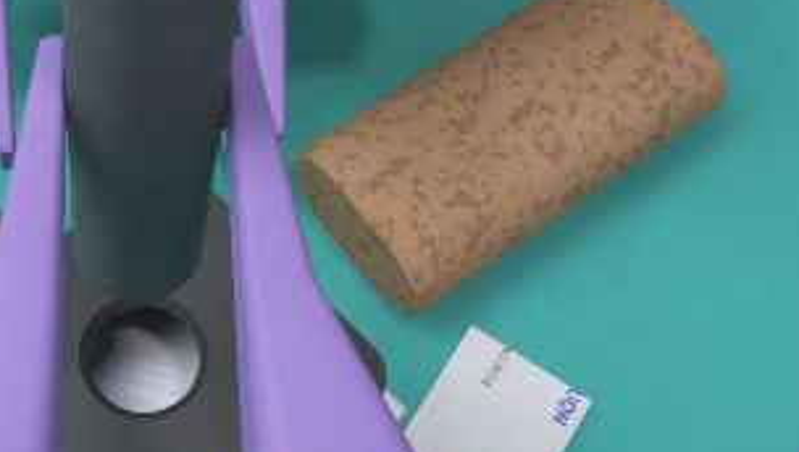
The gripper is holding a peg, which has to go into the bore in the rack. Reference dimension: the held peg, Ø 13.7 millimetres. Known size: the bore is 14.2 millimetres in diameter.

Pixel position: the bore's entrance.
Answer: (143, 354)
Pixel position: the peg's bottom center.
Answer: (137, 244)
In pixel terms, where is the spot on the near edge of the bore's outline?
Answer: (147, 409)
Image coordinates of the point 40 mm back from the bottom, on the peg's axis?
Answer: (148, 30)
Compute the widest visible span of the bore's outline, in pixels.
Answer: 111 px
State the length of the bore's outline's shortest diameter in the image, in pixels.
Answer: 107 px
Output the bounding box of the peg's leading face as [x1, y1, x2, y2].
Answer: [80, 193, 194, 298]
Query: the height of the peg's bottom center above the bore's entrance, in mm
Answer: 32.3 mm
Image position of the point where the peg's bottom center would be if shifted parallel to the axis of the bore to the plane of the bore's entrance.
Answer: (144, 339)
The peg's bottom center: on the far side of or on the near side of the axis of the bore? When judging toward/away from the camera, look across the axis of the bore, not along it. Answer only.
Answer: Far side
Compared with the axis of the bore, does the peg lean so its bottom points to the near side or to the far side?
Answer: Near side
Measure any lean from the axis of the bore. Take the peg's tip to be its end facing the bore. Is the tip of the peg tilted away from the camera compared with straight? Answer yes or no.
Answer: no
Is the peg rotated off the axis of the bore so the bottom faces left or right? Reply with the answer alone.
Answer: Left
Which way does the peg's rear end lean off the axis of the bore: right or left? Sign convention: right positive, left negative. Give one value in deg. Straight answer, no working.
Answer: 3.1
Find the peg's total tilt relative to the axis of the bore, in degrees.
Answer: 4.3 deg
